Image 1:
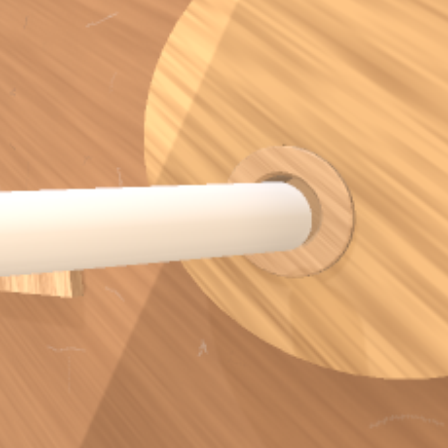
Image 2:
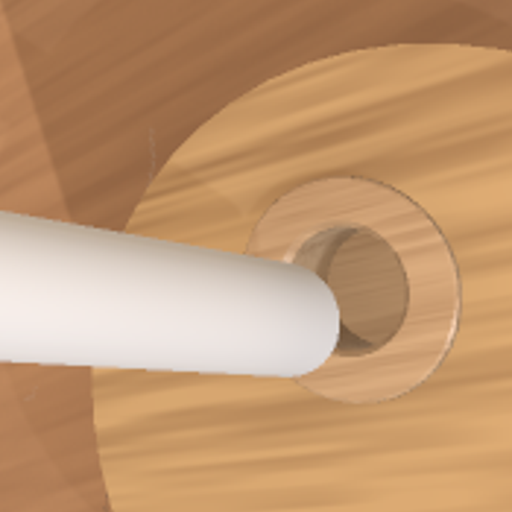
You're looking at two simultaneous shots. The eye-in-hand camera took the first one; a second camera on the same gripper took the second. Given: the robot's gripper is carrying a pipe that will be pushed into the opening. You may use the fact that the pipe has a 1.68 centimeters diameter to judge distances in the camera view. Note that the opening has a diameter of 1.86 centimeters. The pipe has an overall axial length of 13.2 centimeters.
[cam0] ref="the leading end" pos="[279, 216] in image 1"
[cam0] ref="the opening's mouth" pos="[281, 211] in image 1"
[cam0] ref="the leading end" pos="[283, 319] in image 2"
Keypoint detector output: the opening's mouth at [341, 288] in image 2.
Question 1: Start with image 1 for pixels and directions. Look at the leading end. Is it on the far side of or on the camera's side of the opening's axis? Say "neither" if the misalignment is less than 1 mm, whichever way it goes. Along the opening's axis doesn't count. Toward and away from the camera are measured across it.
camera's side
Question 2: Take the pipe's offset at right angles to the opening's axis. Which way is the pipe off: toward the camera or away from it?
Toward the camera, 6 mm.
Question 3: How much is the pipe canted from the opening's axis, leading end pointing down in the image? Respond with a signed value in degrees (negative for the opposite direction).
1.4
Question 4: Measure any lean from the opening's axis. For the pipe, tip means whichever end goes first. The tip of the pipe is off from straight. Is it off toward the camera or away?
toward
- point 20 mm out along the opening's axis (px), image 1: [233, 215]
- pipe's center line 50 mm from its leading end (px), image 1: [116, 226]
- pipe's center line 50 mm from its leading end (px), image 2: [92, 296]
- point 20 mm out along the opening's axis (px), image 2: [269, 290]
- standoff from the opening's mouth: 1.0 cm
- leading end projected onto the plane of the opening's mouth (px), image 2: [320, 317]
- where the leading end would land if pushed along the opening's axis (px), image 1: [304, 213]
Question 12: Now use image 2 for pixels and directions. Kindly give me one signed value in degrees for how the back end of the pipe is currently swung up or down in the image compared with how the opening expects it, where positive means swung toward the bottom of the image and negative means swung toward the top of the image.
-4.8°
